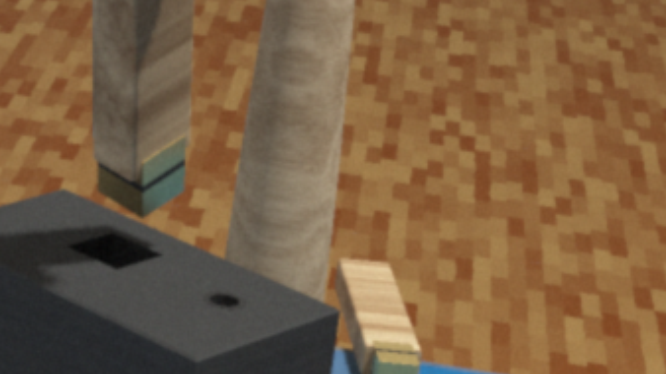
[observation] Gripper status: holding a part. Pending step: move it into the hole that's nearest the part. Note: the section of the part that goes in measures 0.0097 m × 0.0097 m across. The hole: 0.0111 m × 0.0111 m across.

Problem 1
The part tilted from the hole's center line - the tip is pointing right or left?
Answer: Right
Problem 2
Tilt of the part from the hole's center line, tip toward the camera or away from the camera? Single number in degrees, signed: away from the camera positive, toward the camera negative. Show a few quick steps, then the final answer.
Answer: If it were straight, the part would be seen about 70° from end-on
It's seen about 50° from end-on
Its tail end leans 70 - 50 = 20° toward the camera, so its tip points away from the camera
Final answer: 20
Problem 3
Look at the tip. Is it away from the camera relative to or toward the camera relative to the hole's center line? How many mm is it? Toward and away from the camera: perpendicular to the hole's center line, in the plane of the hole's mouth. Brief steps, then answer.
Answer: Tip at (140, 192), hole at (114, 250)
Gap along the axis ≈ 9.3 mm
Pushed straight in, it lands at (134, 245)
Its miss has a component of 7.3 px away from the camera
Scale that way ≈ 2.32 px/mm
Offset = 7.3 / 2.32 = 3.1 mm
Final answer: Away, 3.1 mm
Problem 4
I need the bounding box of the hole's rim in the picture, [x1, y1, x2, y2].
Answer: [65, 232, 163, 269]
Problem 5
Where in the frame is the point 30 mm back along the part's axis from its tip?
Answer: (143, 41)
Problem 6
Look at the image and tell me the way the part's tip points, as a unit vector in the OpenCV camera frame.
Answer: [0.07, 0.81, 0.58]
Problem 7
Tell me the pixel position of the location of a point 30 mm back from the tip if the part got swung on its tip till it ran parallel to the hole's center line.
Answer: (161, 14)
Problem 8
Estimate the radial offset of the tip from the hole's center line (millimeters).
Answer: 4.4 mm
